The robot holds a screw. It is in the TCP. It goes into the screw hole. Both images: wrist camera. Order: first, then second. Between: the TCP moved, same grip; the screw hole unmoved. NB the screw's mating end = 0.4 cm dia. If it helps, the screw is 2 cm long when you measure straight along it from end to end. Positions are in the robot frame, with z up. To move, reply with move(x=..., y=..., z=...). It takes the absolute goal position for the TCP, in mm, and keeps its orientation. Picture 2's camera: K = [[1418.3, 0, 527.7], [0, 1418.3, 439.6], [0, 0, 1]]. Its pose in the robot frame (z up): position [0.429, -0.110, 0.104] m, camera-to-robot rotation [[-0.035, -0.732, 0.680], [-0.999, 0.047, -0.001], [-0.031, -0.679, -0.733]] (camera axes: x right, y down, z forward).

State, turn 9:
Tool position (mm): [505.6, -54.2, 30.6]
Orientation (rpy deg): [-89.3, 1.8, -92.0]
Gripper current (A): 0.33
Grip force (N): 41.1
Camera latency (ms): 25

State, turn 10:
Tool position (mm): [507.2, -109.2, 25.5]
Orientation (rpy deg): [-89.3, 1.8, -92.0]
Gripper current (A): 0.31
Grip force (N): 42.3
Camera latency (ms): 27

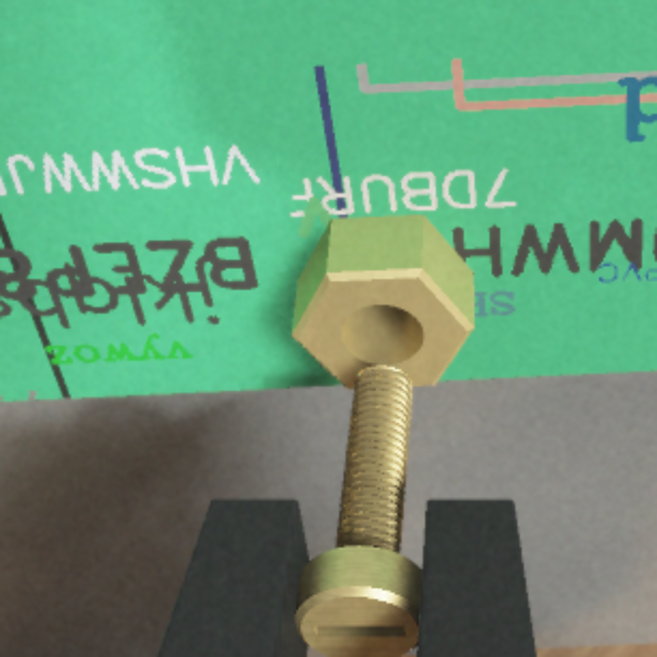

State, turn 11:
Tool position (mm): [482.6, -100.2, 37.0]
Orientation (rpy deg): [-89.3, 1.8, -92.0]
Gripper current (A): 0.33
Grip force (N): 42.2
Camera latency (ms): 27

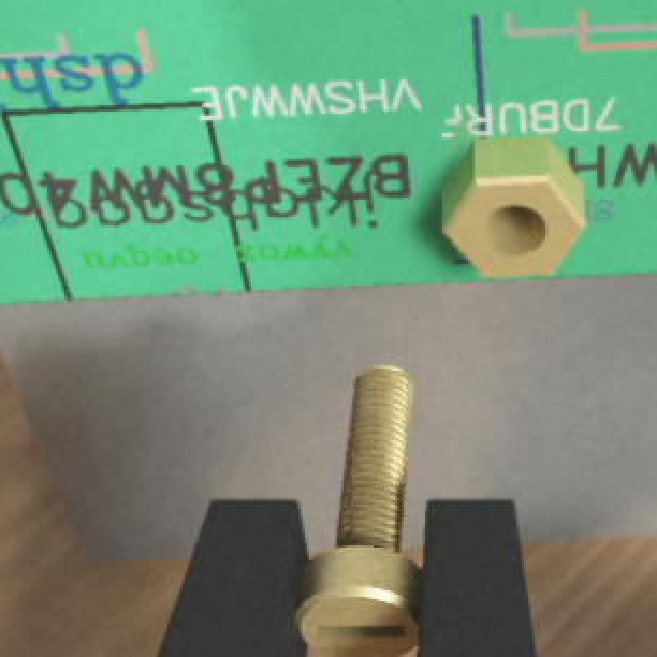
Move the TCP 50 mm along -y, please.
move(x=482.6, y=-150.2, z=37.0)
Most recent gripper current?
0.33 A
